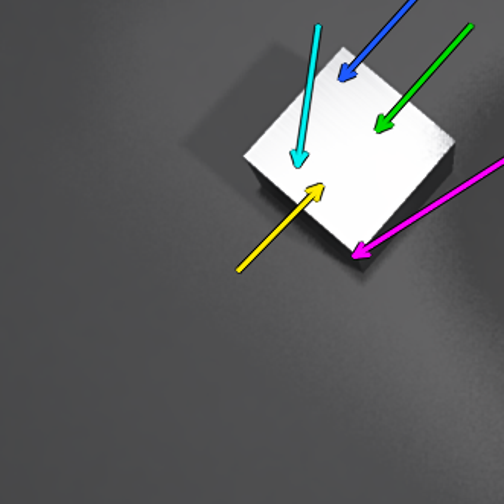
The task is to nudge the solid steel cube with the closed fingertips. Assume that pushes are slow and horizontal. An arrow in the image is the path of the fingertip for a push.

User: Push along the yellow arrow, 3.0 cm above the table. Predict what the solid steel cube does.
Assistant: It slides along with almost no turn.
